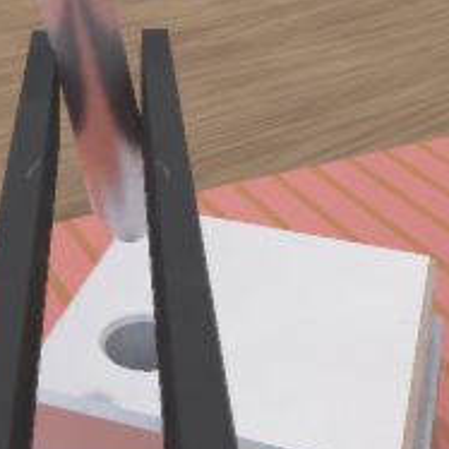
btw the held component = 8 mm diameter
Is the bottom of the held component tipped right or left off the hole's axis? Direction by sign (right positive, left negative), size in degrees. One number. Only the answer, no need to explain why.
+11

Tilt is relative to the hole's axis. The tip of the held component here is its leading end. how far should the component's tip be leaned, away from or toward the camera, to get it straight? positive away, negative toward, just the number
-10°

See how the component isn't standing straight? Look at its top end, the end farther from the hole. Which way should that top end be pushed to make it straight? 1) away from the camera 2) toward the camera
1
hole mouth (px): (145, 341)
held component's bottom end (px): (131, 231)
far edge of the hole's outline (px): (145, 316)
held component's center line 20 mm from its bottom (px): (98, 91)
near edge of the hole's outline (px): (146, 367)
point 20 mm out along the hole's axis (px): (146, 191)
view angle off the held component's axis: 51°
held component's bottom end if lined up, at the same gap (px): (146, 232)
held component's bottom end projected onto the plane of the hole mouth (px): (131, 339)
